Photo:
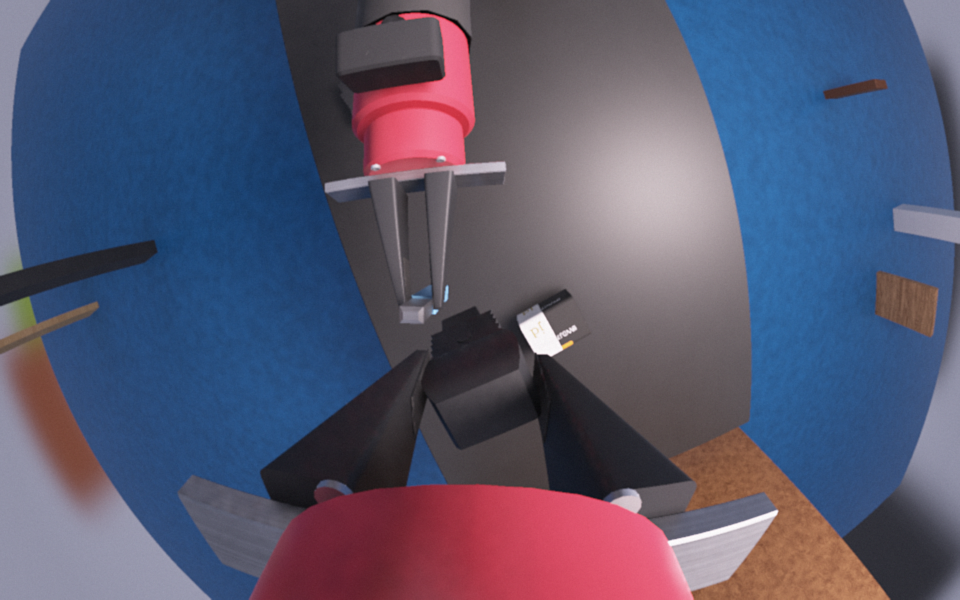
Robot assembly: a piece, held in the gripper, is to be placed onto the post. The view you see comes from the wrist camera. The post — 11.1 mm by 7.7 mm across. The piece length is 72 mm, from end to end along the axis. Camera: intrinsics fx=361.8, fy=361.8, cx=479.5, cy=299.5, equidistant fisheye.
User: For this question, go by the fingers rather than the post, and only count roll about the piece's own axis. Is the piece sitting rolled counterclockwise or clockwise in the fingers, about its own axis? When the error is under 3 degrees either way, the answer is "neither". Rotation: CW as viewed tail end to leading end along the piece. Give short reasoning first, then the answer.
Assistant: Across its leading end, its midline runs from (447, 333) to (482, 318)
Square in the fingers, that would run from (445, 326) to (483, 326)
So it's rolled about 24° counterclockwise
Answer: Counterclockwise
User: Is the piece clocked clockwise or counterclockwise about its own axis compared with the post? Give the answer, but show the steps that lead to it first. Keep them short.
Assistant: Across its leading end, its midline runs from (447, 333) to (482, 318)
Matched to the post, that would run from (445, 326) to (483, 326)
So it's rolled about 24° counterclockwise
Answer: Counterclockwise
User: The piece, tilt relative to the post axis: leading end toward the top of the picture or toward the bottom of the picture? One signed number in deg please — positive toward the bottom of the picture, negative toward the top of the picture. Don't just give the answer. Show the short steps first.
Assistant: Leading end at (464, 326)
50 mm back along its center line: (478, 374)
If it were straight, that would be at (455, 359)
The difference has a component of 16.2 px toward the bottom of the picture
At about 3.09 px/mm, that's 16.2 / 3.09 = 5.2 mm
Its tail end leans asin(5.2 / 50) = 6° that way, so its leading end points toward the top of the picture
Answer: -6
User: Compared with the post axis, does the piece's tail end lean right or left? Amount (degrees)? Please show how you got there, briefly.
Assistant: Leading end at (464, 326)
50 mm back along its center line: (478, 374)
If it were straight, that would be at (455, 359)
The difference has a component of 22.5 px right
At about 3.26 px/mm, that's 22.5 / 3.26 = 6.9 mm
Its tail end leans asin(6.9 / 50) = 8° that way, so its leading end points left
Answer: Right, 8 degrees
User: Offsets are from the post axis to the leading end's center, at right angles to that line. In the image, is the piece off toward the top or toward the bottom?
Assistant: Bottom
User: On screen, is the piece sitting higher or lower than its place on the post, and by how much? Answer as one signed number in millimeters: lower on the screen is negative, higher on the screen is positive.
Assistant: -4.1 mm
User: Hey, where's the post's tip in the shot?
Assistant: (410, 315)
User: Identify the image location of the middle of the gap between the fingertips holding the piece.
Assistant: (481, 369)
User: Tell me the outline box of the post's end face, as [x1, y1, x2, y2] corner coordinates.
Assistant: [402, 311, 418, 320]
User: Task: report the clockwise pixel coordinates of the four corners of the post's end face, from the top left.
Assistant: (402, 311), (418, 311), (418, 320), (402, 319)
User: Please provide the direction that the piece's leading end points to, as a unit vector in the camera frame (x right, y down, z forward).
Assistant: [-0.12, -0.23, 0.97]
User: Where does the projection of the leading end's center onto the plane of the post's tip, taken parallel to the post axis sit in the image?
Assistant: (464, 325)
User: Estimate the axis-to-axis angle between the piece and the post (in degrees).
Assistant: 10 degrees
